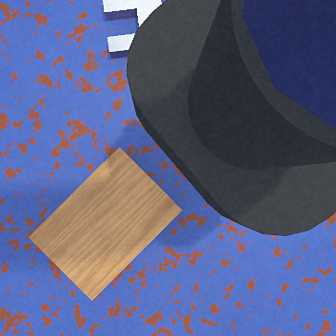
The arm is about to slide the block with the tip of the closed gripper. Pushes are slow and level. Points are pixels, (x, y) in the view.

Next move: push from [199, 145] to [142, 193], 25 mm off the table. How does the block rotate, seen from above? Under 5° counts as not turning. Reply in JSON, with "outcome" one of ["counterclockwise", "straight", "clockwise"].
{"outcome": "straight"}
